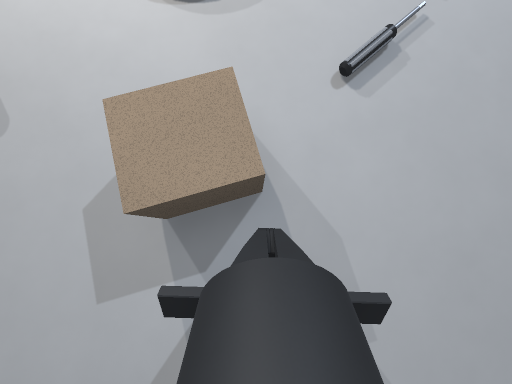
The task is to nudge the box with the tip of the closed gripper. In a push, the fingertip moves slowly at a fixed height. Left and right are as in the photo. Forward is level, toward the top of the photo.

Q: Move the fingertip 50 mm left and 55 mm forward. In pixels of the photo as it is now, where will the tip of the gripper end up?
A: (202, 159)

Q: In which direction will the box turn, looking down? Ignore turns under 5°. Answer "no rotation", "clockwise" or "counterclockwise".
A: no rotation

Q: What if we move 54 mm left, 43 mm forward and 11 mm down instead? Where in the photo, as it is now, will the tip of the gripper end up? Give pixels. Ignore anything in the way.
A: (200, 178)

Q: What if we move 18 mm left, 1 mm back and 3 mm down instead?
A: (244, 235)
